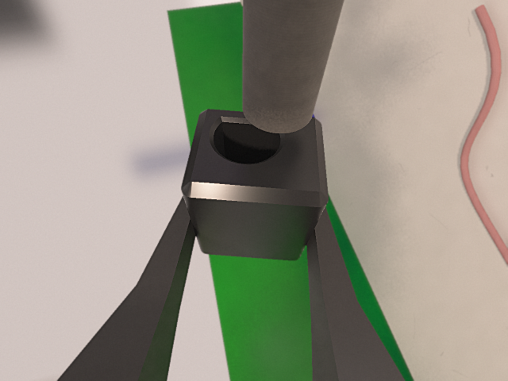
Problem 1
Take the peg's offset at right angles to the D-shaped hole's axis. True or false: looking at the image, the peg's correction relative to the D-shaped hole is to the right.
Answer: False
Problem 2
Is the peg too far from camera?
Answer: Yes
